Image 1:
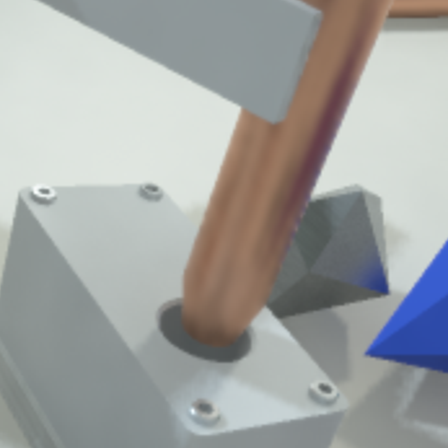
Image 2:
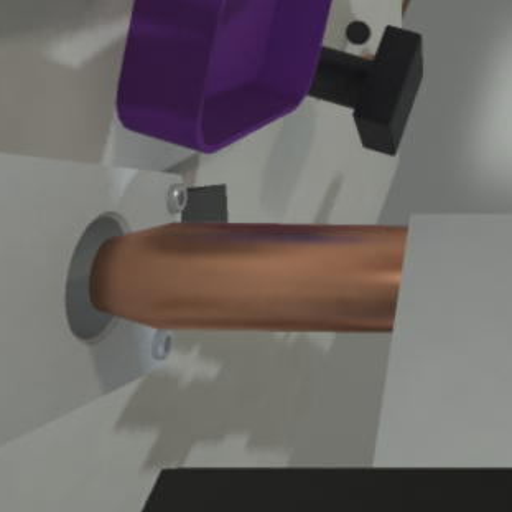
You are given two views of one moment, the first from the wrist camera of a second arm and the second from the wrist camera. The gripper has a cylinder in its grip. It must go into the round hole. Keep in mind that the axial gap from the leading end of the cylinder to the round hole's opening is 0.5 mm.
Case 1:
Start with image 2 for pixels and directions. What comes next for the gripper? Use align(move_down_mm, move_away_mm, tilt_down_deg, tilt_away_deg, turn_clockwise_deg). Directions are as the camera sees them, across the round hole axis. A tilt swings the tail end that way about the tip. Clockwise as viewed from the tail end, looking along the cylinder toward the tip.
align(0.5, -0.3, 0, -3, 0)
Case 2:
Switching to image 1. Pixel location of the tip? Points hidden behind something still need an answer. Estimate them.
(209, 327)
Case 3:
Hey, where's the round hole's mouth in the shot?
(206, 328)
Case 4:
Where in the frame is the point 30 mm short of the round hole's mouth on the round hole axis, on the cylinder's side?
(245, 217)
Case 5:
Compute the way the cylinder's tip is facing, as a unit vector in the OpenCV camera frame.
[-0.29, 0.74, 0.60]
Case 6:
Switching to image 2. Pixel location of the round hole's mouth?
(103, 276)
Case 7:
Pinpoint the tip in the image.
(107, 273)
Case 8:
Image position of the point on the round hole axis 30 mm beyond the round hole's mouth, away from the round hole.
(260, 278)
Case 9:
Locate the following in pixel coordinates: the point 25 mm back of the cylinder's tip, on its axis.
(239, 275)
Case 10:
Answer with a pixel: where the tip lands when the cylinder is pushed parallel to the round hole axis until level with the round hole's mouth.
(104, 273)
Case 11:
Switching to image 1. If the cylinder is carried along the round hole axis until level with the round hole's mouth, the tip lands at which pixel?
(209, 329)
